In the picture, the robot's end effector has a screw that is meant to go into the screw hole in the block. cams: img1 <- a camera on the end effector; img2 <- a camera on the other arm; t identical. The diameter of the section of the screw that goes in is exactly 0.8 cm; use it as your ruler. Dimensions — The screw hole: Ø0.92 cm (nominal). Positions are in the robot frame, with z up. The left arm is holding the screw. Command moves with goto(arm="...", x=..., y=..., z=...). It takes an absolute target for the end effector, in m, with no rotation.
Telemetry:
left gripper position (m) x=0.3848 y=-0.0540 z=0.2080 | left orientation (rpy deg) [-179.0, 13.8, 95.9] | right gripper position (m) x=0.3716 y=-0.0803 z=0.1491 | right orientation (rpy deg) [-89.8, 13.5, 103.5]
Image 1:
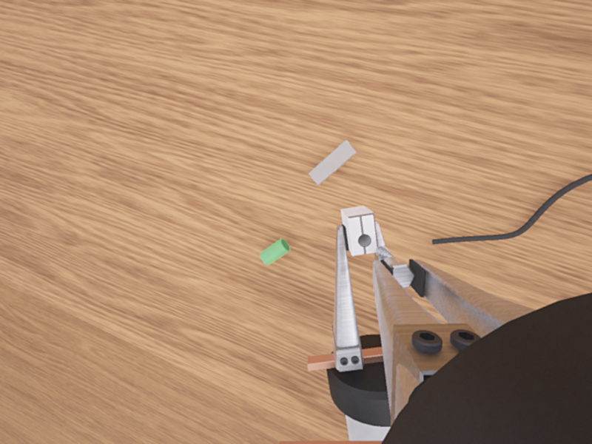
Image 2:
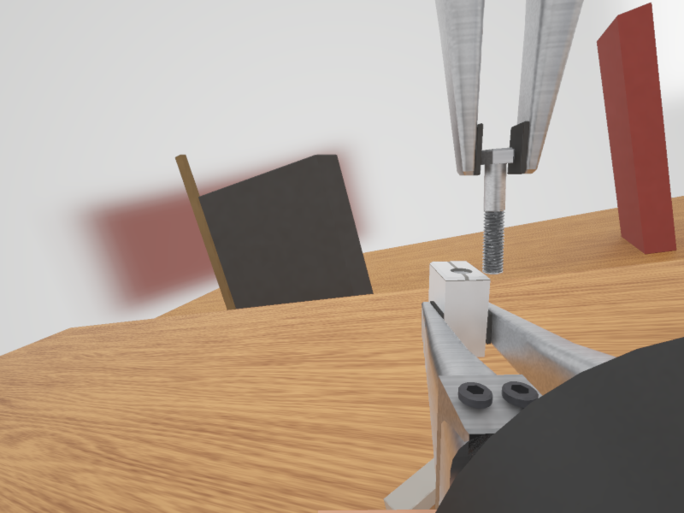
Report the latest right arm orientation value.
[-89.8, 13.5, 103.5]
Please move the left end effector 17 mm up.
goto(arm="left", x=0.3848, y=-0.0540, z=0.2250)
